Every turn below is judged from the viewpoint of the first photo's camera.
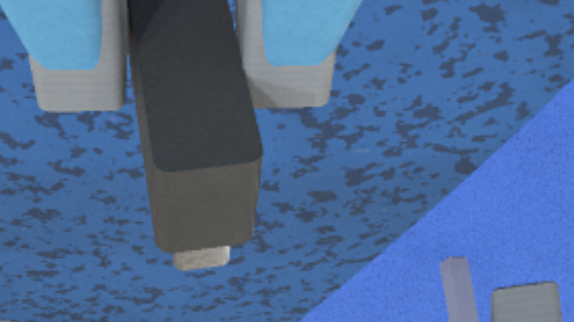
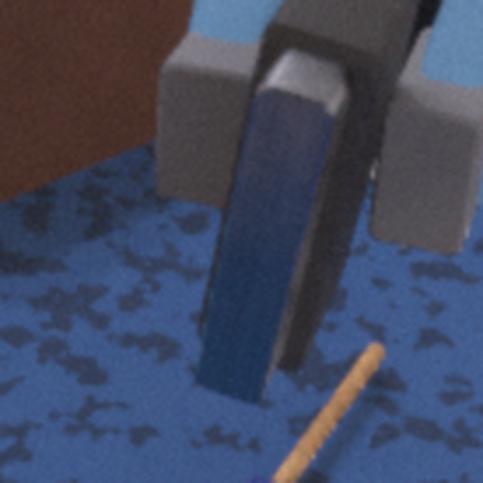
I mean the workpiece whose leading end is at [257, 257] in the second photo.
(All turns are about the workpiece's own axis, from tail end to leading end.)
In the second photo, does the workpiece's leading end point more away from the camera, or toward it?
Toward
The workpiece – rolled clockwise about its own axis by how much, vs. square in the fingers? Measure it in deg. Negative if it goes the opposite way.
-8
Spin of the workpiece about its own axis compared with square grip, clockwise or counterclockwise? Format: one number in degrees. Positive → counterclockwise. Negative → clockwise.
+8
